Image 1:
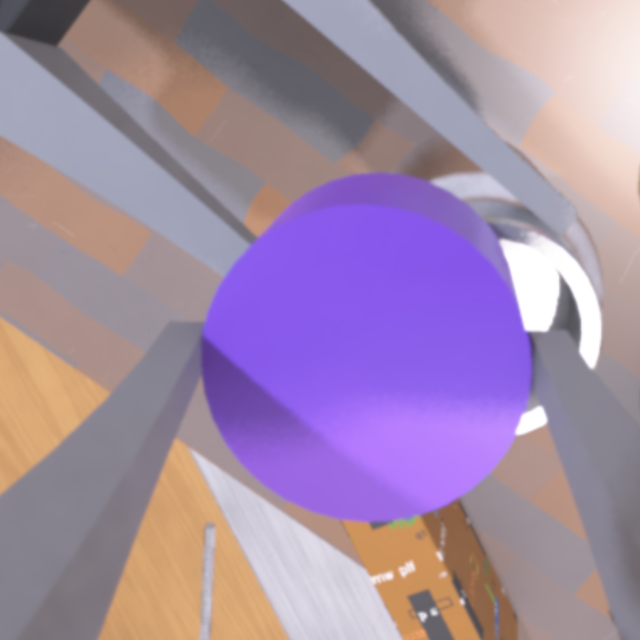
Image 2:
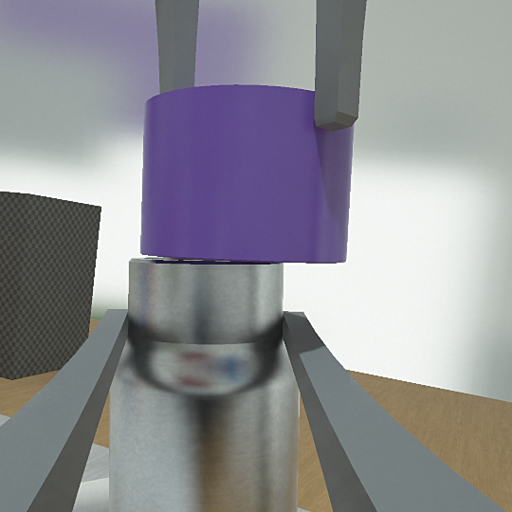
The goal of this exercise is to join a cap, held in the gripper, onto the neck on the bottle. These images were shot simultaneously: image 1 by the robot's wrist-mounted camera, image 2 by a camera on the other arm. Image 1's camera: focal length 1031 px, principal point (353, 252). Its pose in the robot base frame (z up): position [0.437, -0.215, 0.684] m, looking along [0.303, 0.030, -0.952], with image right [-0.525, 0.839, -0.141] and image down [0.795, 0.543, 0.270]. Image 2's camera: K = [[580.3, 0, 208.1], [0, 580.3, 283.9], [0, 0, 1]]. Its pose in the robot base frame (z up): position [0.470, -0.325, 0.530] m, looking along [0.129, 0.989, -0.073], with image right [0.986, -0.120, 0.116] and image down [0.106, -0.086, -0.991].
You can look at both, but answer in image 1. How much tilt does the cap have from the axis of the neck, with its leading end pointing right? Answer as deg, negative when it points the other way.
+1

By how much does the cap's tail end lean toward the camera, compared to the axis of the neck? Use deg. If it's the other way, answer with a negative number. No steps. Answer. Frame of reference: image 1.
-1

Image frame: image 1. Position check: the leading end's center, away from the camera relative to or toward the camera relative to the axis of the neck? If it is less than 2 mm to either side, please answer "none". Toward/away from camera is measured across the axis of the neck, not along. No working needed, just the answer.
toward

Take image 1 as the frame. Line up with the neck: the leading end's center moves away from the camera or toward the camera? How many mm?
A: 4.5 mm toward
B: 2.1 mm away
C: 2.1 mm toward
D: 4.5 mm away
D

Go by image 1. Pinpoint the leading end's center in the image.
(379, 307)

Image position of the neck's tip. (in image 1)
(486, 332)

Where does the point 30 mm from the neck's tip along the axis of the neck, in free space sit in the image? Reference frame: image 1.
(498, 394)

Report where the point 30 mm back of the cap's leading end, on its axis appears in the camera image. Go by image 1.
(364, 366)

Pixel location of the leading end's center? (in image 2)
(242, 257)

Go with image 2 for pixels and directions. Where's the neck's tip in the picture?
(206, 258)

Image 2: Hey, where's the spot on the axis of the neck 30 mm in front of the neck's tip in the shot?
(207, 133)

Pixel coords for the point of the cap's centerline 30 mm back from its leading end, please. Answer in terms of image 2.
(248, 116)

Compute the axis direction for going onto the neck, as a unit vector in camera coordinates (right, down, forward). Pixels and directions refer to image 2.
[-0.01, 1.00, 0.07]

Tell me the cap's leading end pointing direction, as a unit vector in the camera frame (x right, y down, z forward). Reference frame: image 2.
[-0.04, 1.00, 0.08]

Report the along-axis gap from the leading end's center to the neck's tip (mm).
0.7 mm

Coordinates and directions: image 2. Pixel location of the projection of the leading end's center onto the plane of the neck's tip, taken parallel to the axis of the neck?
(242, 261)

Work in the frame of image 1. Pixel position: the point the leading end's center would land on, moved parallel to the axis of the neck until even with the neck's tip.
(380, 306)
